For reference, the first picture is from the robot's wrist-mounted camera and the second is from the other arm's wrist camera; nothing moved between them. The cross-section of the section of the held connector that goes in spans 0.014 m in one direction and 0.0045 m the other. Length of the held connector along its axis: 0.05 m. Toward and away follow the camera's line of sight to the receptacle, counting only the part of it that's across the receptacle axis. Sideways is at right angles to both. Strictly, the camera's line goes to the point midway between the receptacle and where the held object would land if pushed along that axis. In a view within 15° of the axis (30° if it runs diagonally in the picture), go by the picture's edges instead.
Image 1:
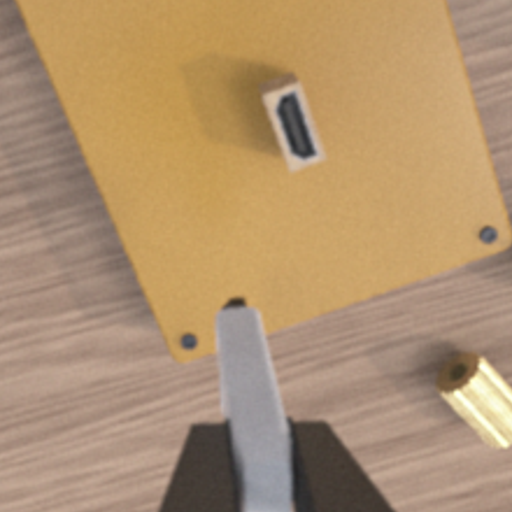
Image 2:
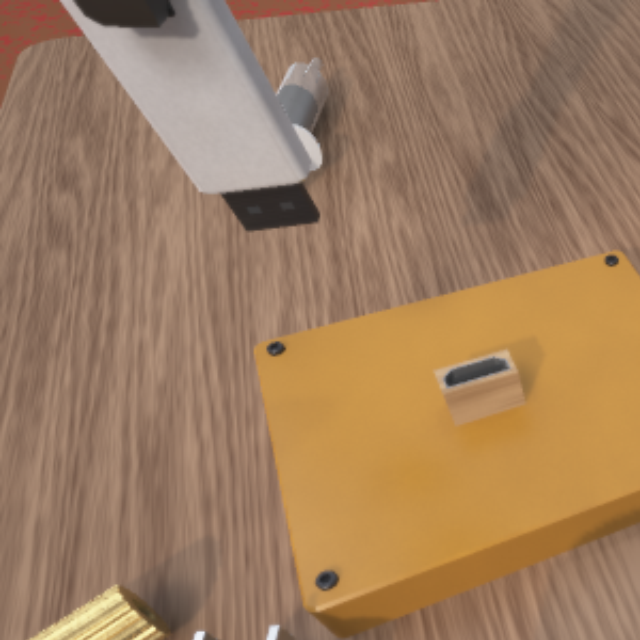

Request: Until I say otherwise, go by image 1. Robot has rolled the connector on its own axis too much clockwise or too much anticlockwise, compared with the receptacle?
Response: clockwise
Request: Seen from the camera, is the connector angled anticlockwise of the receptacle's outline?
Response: No
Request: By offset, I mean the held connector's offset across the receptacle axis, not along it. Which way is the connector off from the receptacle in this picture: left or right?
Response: left
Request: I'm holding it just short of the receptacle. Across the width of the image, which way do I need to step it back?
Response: To the right.
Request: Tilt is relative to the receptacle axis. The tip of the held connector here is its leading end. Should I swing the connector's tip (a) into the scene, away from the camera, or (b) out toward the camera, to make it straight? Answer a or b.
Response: a
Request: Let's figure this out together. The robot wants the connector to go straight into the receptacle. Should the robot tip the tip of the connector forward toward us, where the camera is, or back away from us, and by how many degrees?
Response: Back away from us, 5 degrees.
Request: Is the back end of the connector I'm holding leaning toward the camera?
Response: No.
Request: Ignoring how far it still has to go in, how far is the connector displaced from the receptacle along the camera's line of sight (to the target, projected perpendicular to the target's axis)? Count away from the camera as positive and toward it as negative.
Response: +26.4 mm
